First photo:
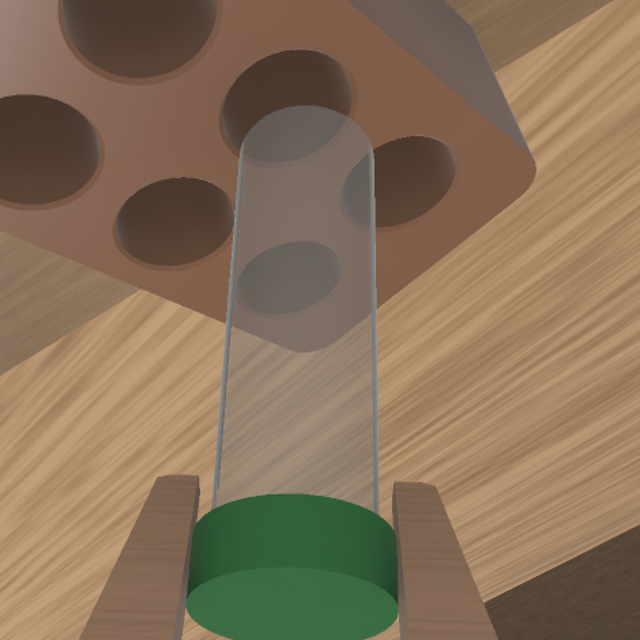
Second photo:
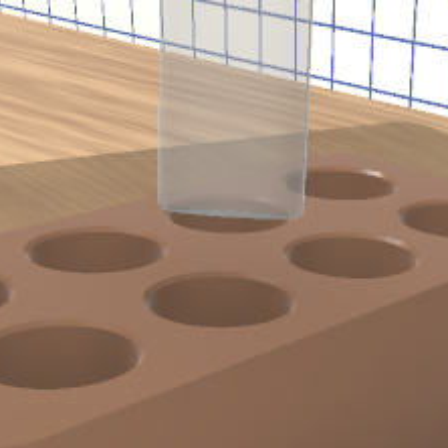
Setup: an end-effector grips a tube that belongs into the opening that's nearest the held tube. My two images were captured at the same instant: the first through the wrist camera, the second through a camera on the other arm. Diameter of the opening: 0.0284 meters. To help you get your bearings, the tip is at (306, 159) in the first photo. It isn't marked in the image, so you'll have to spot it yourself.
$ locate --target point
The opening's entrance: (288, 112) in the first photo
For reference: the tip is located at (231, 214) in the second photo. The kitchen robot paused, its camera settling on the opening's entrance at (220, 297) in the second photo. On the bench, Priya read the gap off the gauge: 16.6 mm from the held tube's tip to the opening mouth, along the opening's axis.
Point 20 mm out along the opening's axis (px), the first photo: (310, 180)
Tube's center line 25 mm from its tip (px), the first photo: (303, 252)
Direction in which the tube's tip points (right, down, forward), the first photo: [0.03, -0.89, 0.46]
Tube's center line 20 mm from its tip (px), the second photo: (234, 100)
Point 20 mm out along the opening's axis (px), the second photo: (218, 195)
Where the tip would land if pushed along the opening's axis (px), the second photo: (233, 297)
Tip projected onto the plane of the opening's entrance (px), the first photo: (288, 102)
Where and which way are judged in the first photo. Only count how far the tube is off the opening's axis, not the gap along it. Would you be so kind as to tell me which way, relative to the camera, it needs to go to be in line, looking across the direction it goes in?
Away from the camera
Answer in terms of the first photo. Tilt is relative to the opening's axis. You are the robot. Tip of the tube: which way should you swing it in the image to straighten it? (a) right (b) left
b
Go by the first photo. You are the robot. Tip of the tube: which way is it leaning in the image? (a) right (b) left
a
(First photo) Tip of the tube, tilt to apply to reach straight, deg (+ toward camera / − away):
6°
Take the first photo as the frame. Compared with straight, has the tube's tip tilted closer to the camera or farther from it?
Farther from the camera.
